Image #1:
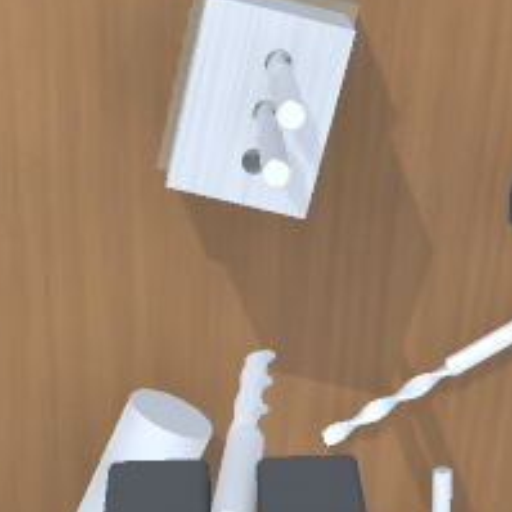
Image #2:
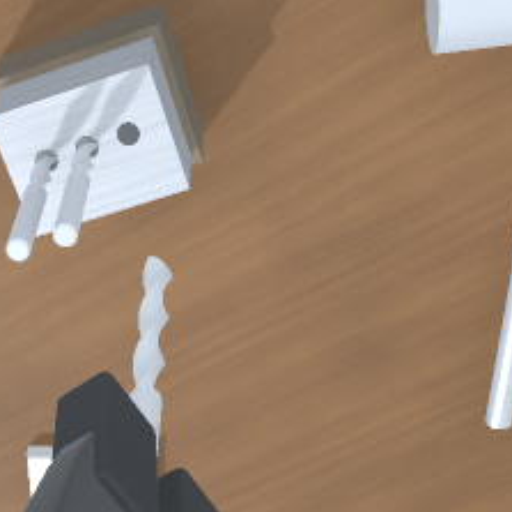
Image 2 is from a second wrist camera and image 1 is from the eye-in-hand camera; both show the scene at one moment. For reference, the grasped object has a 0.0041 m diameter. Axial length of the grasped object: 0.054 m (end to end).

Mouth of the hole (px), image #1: [254, 161]
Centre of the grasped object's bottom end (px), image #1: [260, 357]
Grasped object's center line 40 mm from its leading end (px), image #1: [239, 475]
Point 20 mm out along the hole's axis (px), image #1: [257, 192]
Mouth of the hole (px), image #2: [128, 134]
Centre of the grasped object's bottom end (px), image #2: [159, 266]
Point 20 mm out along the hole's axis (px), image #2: [121, 173]
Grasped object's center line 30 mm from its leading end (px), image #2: [145, 398]
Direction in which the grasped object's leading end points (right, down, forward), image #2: [0.07, -0.67, 0.74]
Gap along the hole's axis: 66 mm
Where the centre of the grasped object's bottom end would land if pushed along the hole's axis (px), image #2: [172, 112]
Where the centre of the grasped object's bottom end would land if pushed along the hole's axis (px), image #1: [248, 215]
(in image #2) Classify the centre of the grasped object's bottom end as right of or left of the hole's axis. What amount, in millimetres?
Right, 8 mm
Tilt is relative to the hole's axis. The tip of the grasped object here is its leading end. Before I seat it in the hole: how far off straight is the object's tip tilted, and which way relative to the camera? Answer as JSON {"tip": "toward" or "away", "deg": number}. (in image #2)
{"tip": "toward", "deg": 7}
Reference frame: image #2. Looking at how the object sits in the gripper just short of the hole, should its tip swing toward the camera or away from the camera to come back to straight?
Its tip should swing 7° away from the camera.
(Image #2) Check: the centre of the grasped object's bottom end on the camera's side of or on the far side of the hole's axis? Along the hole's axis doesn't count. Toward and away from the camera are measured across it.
Camera's side
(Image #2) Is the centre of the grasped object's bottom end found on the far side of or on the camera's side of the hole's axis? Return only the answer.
Camera's side
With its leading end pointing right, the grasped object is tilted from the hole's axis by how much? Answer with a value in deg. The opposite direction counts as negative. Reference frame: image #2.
0
